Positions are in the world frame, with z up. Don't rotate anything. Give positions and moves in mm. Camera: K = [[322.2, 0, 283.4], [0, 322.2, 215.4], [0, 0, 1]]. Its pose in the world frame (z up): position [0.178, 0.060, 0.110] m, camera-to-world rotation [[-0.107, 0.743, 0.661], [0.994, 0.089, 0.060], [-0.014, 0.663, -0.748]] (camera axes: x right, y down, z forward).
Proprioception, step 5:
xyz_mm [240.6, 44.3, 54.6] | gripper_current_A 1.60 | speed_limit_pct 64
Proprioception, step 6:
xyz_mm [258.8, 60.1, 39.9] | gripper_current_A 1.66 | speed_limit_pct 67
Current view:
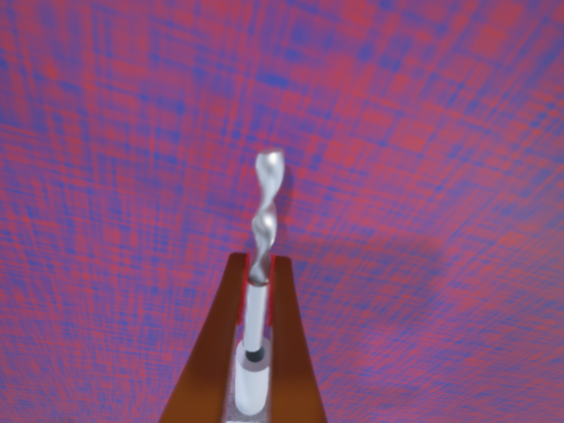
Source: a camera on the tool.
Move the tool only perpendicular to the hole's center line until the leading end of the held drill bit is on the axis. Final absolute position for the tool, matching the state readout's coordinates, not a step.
[258.8, 61.6, 39.0]

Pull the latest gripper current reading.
1.66 A

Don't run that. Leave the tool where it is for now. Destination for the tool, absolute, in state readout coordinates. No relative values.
[258.8, 60.1, 39.9]

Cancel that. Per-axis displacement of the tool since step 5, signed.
[18.2, 15.8, -14.7]
